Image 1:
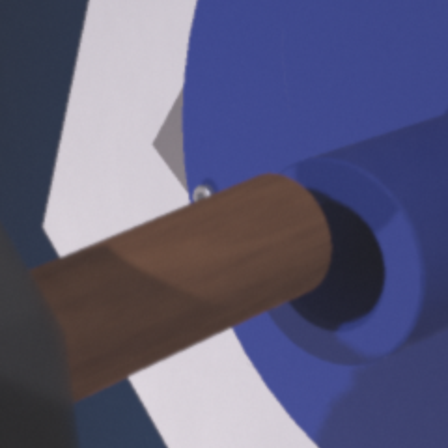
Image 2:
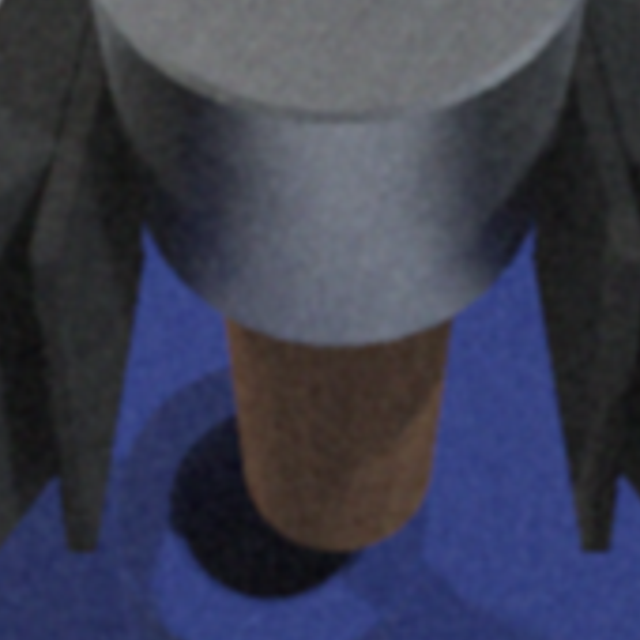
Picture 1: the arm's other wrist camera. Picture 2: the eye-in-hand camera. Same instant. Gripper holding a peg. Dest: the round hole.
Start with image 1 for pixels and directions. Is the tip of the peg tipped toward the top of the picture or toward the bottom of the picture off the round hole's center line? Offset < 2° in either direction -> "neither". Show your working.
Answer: Tip at (279, 235)
30 mm back along its center line: (113, 308)
If it were straight, that would be at (113, 294)
The difference has a component of 13.5 px toward the bottom of the picture
At about 7.31 px/mm, that's 13.5 / 7.31 = 1.8 mm
Its back end leans asin(1.8 / 30) = 3° that way, so its tip points toward the top of the picture
Answer: Up

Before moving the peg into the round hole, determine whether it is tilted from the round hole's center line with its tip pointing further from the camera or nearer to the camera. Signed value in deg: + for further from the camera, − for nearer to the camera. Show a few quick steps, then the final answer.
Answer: If it were straight, the peg would be seen about 47° from end-on
It's seen about 49° from end-on
Its back end leans 49 - 47 = 2° further from the camera, so its tip points nearer to the camera
Answer: -2

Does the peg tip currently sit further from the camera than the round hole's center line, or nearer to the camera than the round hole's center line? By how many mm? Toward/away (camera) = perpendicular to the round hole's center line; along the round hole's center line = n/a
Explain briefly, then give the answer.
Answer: Image 1: tip at (279, 235), round hole at (325, 265)
Image 2: tip at (338, 458), round hole at (272, 504)
Let g be the gap along the axis, d the offset away from image 1's camera, and s the offset downward in image 1
s ≈ -6.7 mm
In image 1 it looks 4.2 mm out along the axis: 0.71 g + 0.71 d + 0.02 s = 4.2
In image 2 it looks 6.0 mm across the axis (right is positive): -0.61 d - 0.79 s = 6.0
Solving: g = 7.3 mm, d = -1.2 mm
Answer: 1.2 mm nearer
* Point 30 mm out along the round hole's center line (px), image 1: (168, 325)
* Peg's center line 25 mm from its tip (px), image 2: (338, 356)
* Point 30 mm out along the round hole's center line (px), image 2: (285, 393)
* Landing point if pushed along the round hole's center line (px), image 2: (333, 482)
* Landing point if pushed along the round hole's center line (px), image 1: (316, 222)

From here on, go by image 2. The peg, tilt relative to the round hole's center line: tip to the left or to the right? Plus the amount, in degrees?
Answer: 4° right

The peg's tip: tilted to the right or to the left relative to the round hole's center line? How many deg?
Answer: 4° right

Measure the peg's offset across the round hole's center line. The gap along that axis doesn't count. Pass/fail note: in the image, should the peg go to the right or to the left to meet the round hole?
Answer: To the left

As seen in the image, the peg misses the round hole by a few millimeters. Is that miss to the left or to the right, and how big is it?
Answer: To the right, 5.9 mm
